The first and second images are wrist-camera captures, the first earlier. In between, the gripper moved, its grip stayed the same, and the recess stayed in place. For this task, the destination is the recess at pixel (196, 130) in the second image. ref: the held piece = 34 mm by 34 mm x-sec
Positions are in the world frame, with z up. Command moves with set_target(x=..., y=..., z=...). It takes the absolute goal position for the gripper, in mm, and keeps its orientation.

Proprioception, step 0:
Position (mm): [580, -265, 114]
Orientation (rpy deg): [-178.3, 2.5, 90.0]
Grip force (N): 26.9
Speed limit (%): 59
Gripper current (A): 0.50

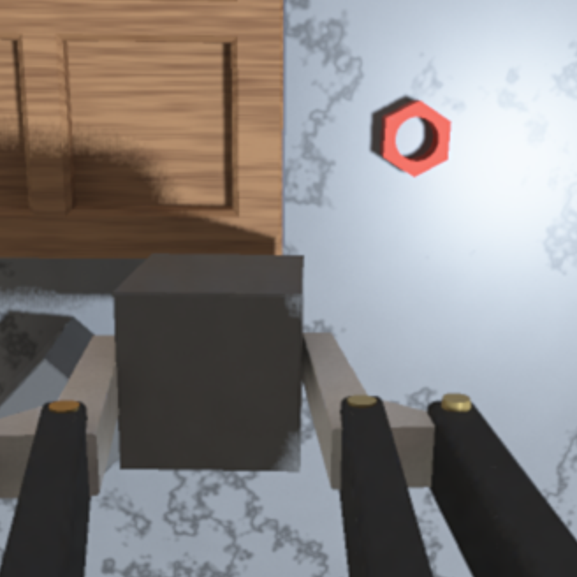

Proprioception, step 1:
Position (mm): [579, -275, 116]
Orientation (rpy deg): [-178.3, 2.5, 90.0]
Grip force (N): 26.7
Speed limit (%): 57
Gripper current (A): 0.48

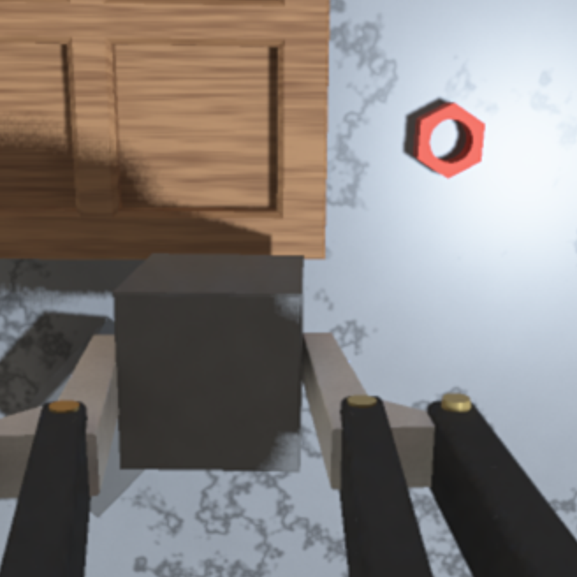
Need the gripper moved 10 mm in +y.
set_target(x=579, y=-265, z=116)
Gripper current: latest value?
0.48 A
